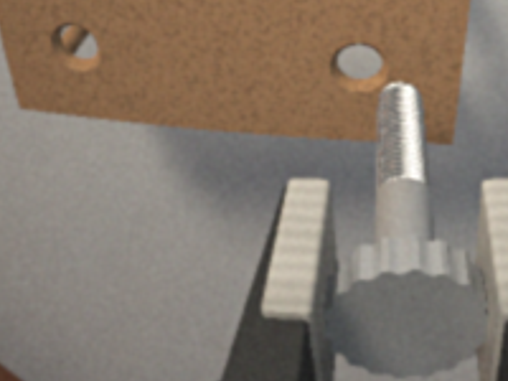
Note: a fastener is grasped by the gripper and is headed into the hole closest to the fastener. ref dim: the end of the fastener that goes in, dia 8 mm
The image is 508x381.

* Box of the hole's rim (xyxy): [336, 48, 382, 86]
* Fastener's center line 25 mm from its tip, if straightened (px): [400, 201]
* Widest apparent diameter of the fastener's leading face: 44 px
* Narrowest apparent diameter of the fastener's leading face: 37 px
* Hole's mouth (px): [359, 67]
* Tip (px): [400, 101]
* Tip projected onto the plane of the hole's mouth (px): [400, 68]

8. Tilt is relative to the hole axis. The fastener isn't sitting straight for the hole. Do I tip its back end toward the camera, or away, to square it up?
Away

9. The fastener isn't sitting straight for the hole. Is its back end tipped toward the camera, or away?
Toward
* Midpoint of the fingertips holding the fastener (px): [406, 247]
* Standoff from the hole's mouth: 10.4 mm
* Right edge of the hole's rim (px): [382, 69]
